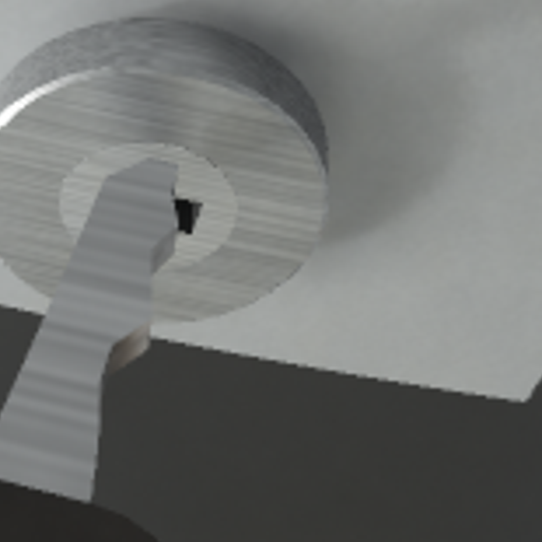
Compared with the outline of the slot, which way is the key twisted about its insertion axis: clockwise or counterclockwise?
It's twisted counterclockwise.
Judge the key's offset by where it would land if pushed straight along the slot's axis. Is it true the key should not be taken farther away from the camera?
No
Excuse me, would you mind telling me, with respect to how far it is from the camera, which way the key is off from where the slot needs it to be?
Too near the camera
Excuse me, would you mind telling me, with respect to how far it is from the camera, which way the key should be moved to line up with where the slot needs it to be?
Farther from the camera
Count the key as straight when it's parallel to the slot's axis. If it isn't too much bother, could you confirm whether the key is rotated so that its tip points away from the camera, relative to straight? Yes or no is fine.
Yes
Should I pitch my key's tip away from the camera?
No.
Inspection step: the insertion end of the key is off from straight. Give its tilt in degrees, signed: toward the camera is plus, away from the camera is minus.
-5°
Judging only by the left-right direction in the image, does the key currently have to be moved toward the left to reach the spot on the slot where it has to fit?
Yes
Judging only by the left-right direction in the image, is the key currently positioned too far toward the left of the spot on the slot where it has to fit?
No
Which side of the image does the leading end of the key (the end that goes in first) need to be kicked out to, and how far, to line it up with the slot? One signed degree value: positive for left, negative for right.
10°
